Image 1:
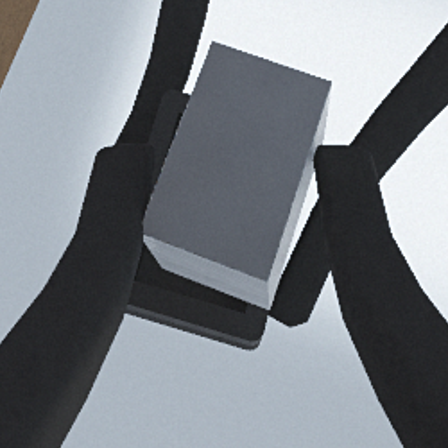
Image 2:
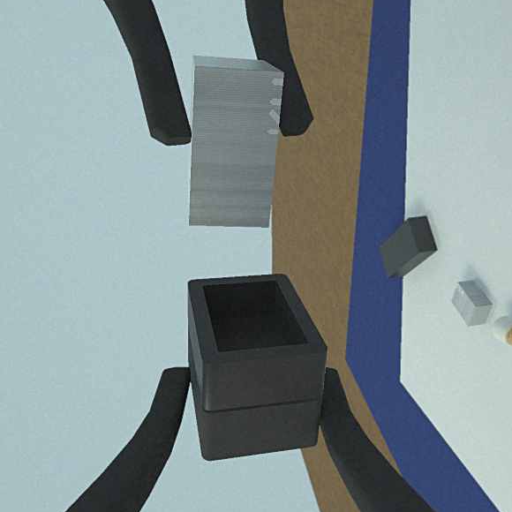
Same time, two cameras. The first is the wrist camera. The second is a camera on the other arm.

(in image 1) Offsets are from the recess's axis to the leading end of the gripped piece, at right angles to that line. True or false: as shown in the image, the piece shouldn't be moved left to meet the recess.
False
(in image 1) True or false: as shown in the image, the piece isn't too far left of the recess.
True
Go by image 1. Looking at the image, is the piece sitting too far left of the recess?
No
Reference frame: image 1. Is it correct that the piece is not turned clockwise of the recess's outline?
No
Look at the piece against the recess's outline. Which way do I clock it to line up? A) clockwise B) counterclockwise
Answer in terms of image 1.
B
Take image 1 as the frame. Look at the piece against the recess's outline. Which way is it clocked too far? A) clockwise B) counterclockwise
A
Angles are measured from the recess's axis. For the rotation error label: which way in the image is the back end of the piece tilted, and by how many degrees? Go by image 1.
Left, 2°
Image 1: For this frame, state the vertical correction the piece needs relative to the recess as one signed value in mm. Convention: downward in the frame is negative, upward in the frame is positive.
+3.4 mm
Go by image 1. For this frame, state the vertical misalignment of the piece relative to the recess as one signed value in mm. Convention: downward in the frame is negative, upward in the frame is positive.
-3.4 mm
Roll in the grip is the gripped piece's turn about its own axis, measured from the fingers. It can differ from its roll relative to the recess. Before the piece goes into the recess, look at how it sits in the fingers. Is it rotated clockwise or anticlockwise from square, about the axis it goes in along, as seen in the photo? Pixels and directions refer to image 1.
It's rotated clockwise from square.
